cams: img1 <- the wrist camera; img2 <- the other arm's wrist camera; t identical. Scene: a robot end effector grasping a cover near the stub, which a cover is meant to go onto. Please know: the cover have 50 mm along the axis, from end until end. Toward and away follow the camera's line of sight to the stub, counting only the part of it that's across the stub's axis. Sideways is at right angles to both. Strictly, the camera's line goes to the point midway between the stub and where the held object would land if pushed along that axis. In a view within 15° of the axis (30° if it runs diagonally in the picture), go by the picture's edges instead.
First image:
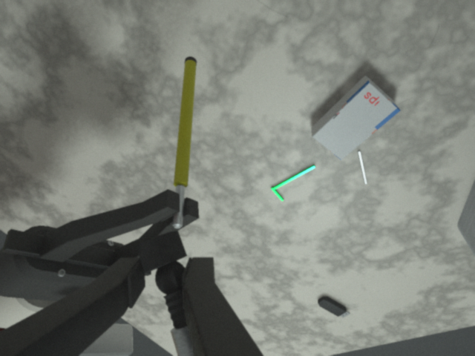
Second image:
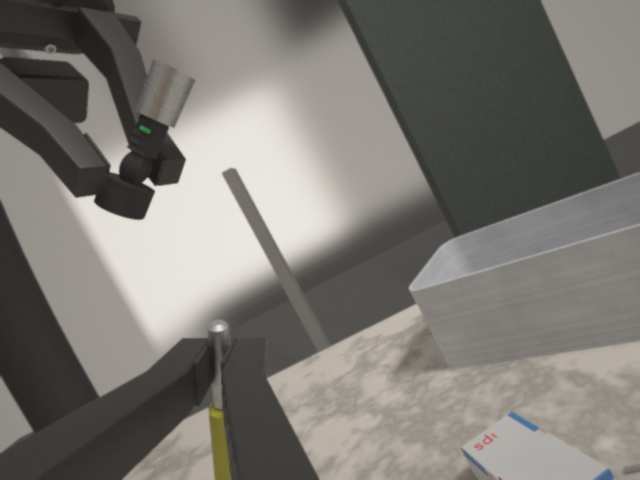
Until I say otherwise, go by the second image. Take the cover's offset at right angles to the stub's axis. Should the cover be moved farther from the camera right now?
No
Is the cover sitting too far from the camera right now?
Yes
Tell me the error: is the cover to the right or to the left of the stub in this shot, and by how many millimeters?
To the left, 24.2 millimeters
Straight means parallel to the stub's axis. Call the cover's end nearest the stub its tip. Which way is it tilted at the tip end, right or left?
left
